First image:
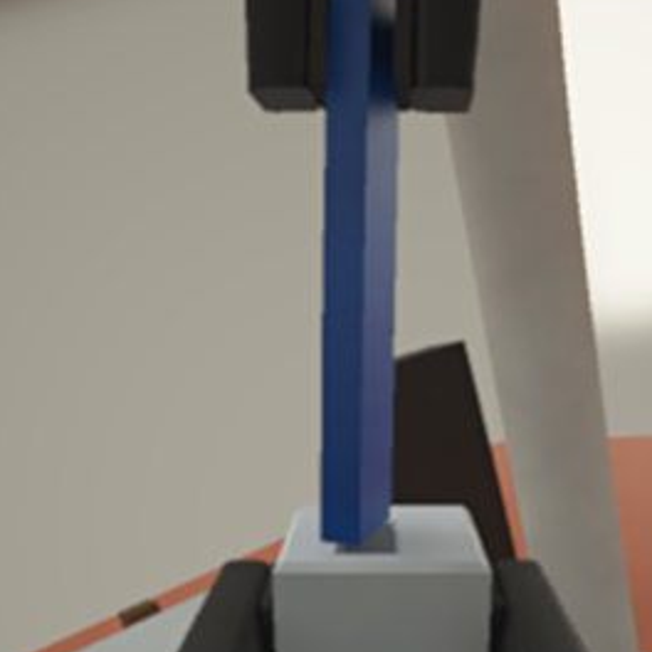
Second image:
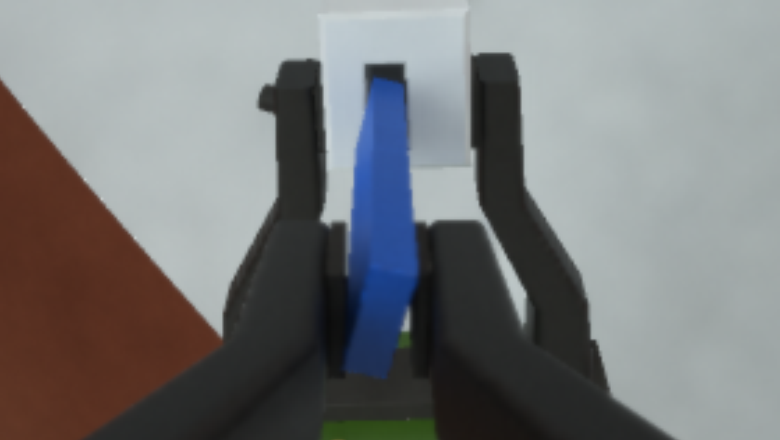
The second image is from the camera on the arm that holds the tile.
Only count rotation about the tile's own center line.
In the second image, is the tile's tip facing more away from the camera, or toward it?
away

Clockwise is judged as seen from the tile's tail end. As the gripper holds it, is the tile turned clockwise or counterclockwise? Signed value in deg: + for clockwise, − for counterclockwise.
14
